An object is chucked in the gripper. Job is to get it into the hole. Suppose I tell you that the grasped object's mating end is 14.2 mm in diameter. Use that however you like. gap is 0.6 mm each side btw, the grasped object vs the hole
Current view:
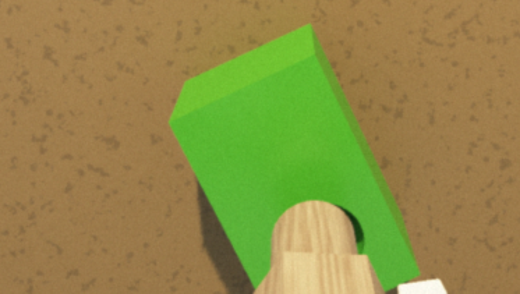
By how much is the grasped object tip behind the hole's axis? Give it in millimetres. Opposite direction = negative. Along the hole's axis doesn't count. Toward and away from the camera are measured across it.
-5.5
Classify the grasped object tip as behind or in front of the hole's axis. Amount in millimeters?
5.5 mm in front
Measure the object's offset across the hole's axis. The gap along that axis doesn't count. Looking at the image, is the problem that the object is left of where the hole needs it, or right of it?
It's left of it.
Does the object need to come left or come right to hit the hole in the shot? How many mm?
Right, 1.6 mm
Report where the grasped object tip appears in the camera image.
[313, 240]
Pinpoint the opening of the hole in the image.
[322, 243]
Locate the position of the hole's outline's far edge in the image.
[325, 282]
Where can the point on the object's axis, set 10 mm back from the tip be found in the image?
[315, 269]
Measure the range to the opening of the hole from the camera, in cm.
16.1 cm
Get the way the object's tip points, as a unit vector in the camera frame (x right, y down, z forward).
[-0.10, -0.14, 0.99]
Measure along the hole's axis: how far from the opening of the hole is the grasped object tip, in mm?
9.5 mm
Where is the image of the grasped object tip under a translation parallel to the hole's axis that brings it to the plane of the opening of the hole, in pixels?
[311, 215]
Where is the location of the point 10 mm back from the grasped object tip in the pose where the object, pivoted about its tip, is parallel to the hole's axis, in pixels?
[315, 269]
